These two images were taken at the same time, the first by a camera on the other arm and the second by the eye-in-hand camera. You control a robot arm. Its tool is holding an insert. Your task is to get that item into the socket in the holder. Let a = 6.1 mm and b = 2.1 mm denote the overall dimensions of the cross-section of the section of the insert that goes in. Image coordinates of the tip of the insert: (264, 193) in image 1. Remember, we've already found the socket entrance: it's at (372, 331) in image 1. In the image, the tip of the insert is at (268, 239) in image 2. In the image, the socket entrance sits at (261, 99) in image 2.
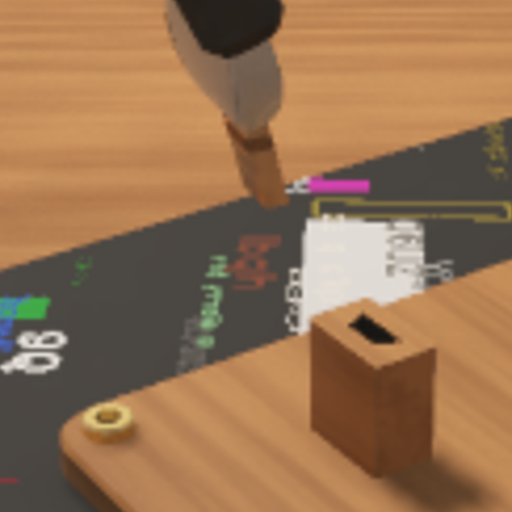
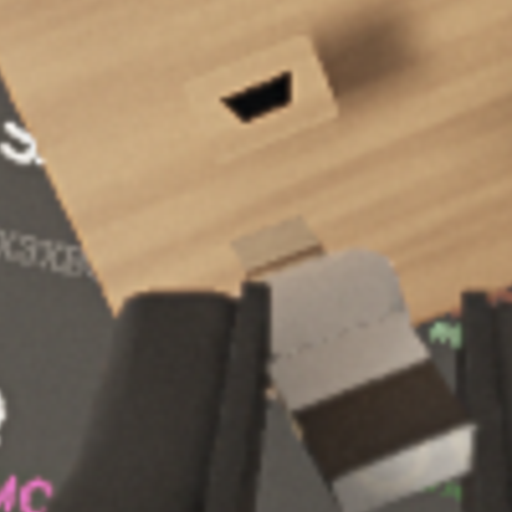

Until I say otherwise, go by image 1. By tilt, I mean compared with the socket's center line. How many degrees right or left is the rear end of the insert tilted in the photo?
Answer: 11° left.
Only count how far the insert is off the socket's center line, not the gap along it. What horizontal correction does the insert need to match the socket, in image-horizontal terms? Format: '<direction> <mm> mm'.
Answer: right 10.6 mm
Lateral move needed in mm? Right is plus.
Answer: 10.6 mm
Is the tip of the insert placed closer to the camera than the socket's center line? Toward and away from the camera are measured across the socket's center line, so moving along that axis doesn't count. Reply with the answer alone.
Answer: Yes
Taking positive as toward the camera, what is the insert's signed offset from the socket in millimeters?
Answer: +3.3 mm
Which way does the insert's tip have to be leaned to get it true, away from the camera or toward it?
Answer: Toward
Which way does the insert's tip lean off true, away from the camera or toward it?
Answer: Away
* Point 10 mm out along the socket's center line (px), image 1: (373, 244)
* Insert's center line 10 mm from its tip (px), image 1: (241, 114)
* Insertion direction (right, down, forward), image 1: [-0.02, 0.87, 0.49]
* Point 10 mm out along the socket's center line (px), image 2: (256, 98)
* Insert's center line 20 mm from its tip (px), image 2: (326, 334)
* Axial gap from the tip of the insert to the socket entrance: 17.3 mm
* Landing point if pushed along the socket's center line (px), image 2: (275, 222)
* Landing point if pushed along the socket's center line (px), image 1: (267, 348)
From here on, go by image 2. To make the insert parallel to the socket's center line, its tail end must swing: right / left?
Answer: Left
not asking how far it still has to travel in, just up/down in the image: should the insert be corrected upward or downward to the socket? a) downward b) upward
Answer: b
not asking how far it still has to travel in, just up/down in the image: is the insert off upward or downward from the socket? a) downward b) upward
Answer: a
